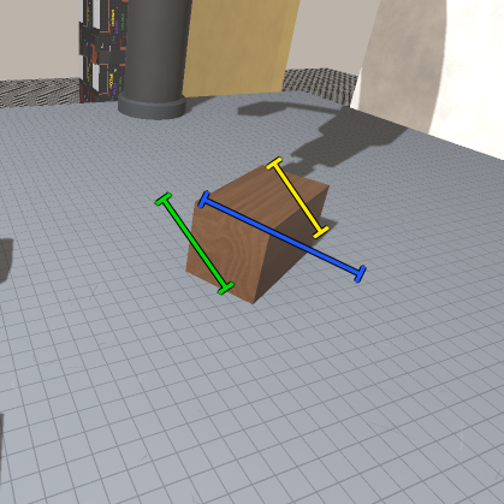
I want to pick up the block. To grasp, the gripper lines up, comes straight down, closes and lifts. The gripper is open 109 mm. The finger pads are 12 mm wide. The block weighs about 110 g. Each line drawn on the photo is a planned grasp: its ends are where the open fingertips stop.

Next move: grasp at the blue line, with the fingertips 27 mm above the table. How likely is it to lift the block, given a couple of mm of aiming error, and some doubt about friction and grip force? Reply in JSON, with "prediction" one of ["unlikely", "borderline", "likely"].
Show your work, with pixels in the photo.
Open fingertips: [203, 199] and [360, 274]
Way in: clear.
The fingers overlap it by 21 mm from their tips.
Width at the pads: 48 mm
Once gripped, the pads press on it about 5° from head-on.
Weight: about 110 g
Center of mass: [258, 227], 4 mm horizontally from the middle of where it's gripped
The pads can hold that.
Answer: {"prediction": "likely"}
